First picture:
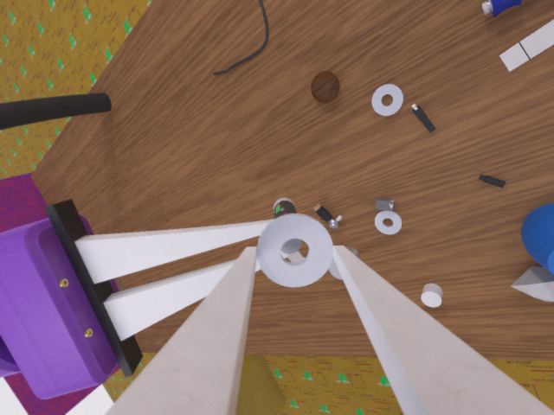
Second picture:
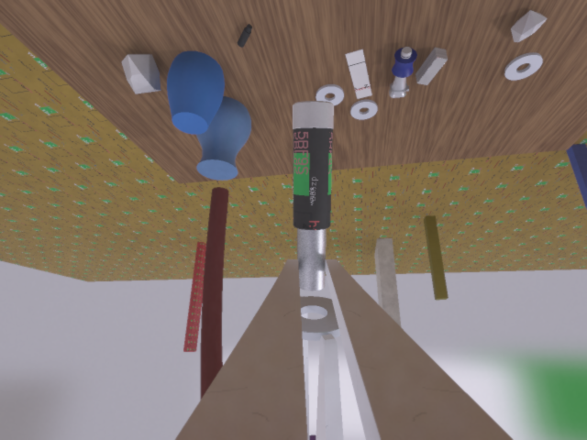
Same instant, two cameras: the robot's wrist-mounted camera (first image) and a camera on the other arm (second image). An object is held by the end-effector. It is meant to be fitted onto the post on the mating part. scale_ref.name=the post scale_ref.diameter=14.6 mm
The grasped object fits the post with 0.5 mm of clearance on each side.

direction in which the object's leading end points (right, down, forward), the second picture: [0.00, -0.98, -0.20]
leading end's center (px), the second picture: (313, 312)
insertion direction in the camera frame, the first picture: [-0.01, -0.23, 0.97]
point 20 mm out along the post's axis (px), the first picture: (291, 255)
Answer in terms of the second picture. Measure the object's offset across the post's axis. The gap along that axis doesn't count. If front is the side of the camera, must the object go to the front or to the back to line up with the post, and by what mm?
To the front, 3 mm.
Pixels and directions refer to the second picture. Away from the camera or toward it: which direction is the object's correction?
Toward the camera.
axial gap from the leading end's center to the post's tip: 17 mm
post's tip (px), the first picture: (289, 242)
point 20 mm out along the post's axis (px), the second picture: (310, 320)
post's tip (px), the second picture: (311, 285)
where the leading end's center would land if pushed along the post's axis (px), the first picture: (292, 239)
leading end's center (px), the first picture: (294, 249)
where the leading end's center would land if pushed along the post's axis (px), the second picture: (313, 283)
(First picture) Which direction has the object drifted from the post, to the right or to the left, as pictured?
It has drifted to the right.
